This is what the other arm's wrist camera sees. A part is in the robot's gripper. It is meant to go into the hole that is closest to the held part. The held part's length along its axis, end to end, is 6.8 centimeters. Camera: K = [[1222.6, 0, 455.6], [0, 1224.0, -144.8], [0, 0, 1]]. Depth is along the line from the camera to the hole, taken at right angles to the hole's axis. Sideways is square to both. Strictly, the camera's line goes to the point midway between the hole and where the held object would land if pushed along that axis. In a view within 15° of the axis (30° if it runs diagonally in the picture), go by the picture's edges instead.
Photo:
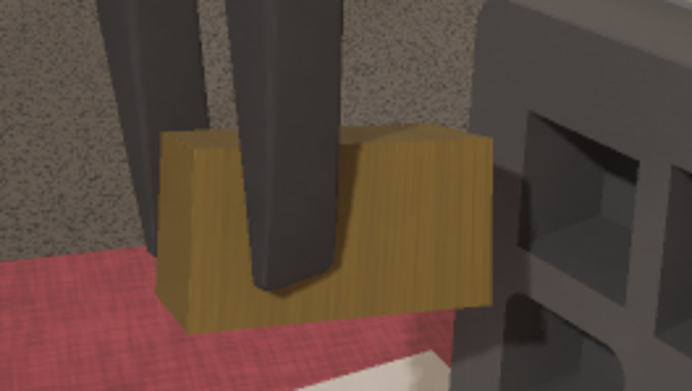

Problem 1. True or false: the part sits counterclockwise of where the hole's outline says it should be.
True.
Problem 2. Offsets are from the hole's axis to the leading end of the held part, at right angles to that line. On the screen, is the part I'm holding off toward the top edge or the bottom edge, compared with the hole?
top
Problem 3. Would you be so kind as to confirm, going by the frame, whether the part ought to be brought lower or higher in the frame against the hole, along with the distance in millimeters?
Lower, 8.1 mm
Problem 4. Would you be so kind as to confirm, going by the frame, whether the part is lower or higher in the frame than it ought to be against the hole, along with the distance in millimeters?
Higher, 8.1 mm
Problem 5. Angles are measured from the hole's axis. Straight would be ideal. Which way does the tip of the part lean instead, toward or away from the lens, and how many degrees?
Toward the lens, 14°
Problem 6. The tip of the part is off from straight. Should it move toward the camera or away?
away
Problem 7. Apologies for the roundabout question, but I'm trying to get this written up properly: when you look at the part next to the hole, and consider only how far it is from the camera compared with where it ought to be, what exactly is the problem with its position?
It's too far from the camera
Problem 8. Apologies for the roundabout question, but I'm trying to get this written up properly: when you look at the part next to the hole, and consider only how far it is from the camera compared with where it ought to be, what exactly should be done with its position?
Move it closer to the camera
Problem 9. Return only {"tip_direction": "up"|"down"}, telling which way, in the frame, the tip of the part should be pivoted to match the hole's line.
{"tip_direction": "up"}
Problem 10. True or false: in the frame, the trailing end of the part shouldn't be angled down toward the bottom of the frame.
False
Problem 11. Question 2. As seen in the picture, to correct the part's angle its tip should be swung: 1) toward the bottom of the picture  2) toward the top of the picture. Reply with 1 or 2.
2
